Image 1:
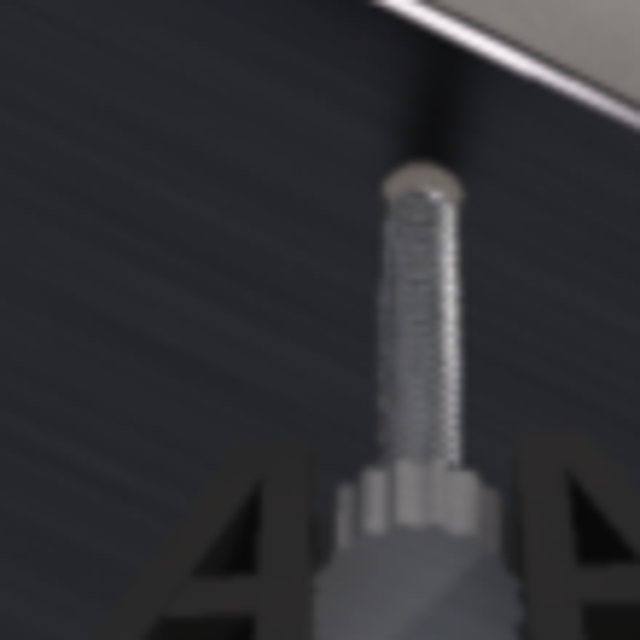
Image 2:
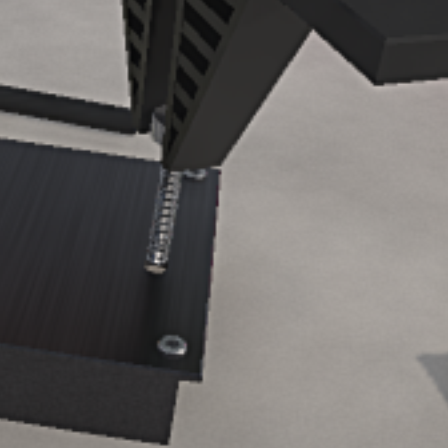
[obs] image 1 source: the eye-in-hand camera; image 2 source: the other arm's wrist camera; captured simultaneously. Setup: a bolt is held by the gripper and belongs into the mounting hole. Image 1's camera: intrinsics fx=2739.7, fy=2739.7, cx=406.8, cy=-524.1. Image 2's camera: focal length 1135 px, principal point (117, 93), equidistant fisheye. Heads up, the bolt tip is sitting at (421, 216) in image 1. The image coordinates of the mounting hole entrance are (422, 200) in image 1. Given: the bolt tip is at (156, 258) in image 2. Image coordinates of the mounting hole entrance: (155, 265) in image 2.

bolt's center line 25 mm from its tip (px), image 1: (417, 540)
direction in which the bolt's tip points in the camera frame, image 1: [0.01, -0.34, 0.94]
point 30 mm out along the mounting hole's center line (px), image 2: (175, 118)
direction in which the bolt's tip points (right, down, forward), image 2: [-0.12, 0.88, 0.45]
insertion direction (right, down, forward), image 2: [-0.10, 0.90, 0.41]
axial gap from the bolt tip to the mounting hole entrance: 1.5 mm
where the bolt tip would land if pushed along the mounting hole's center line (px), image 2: (155, 265)
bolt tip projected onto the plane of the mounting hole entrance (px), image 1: (422, 200)
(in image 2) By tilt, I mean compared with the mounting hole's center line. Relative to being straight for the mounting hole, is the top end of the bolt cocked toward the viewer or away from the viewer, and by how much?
Toward the viewer, 2.2°
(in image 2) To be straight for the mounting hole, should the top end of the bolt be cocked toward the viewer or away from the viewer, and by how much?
Away from the viewer, 2.2°
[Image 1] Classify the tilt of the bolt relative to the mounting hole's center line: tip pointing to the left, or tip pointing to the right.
left
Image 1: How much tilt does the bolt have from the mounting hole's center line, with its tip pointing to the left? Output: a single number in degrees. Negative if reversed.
2.7
